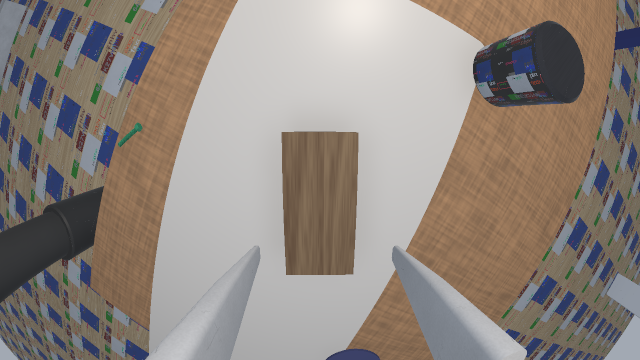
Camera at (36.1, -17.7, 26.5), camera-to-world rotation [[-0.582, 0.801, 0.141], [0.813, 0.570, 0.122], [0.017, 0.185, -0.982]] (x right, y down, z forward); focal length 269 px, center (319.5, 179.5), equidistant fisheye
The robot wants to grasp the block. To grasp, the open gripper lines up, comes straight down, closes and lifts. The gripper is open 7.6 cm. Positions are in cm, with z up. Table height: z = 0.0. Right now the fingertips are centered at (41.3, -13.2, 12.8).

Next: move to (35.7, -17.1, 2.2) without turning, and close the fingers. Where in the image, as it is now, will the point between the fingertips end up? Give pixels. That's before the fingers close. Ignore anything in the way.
(323, 129)

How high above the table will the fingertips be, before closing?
2.2 cm

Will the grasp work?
Yes

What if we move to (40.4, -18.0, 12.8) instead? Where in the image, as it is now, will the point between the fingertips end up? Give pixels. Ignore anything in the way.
(265, 193)

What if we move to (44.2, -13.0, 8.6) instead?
(303, 257)

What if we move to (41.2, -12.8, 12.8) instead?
(333, 256)

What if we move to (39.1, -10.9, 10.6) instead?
(374, 231)
